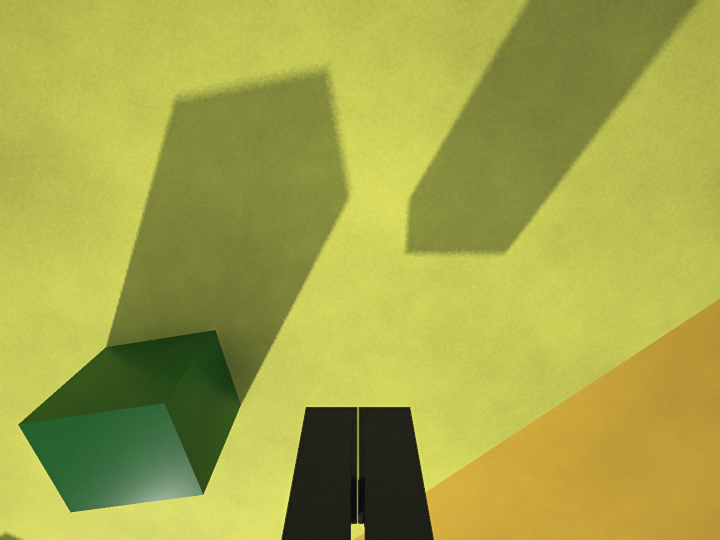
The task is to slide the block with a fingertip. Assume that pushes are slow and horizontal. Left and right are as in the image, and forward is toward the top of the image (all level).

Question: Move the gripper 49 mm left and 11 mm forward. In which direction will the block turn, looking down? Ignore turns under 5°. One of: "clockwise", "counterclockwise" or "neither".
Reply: counterclockwise
